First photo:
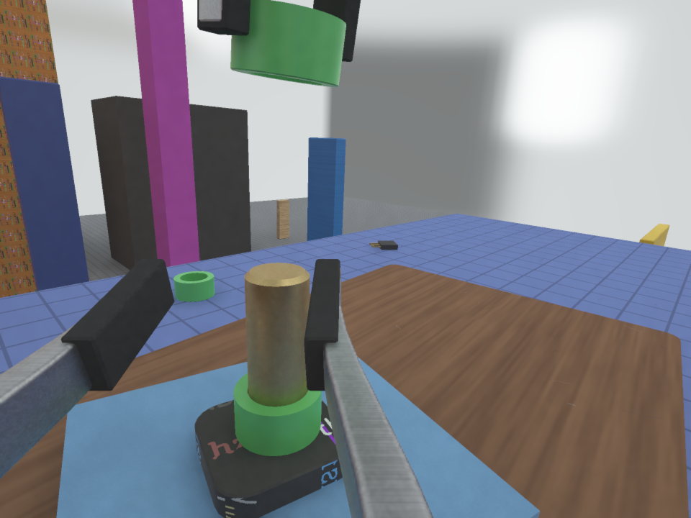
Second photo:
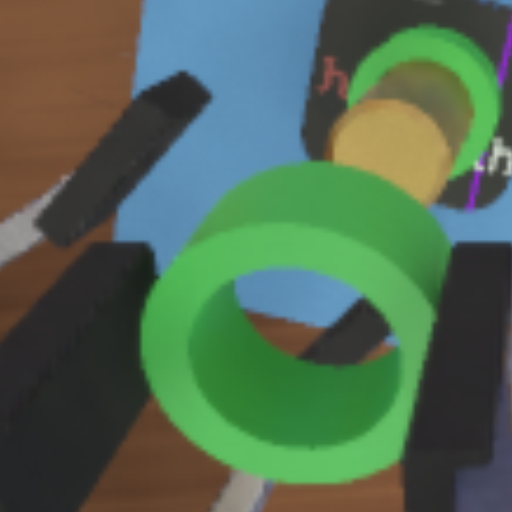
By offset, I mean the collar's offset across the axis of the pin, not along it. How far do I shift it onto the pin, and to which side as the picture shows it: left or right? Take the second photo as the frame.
3.2 mm to the left
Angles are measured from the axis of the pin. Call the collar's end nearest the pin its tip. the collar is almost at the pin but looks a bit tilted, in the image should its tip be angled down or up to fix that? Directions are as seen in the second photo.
its tip should be angled down.
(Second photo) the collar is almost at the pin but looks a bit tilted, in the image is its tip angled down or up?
its tip is angled up.
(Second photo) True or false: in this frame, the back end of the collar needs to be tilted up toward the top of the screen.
True
